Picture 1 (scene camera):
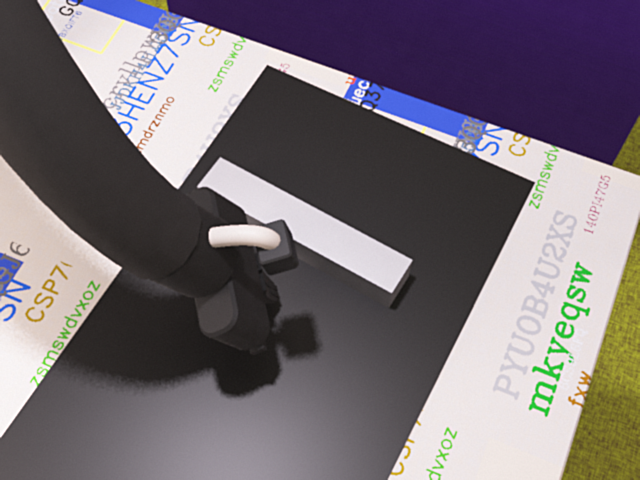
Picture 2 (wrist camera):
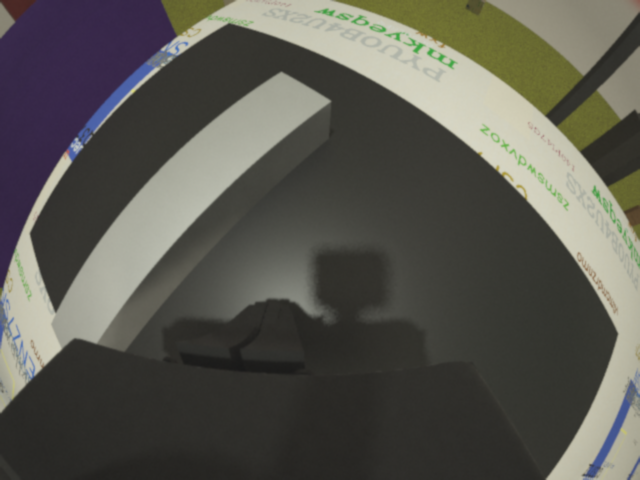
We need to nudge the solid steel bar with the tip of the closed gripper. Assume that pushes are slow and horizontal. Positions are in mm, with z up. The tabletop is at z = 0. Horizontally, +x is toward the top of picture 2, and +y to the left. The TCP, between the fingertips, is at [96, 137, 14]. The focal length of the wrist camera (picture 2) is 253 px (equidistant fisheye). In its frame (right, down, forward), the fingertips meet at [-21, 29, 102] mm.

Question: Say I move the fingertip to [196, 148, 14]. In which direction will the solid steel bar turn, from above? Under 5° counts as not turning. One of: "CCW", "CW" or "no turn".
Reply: CCW

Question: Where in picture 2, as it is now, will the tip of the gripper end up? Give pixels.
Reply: [261, 115]

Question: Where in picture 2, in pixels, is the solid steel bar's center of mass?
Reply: [168, 228]

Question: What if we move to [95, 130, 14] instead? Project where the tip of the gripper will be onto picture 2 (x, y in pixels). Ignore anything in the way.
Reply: [284, 312]
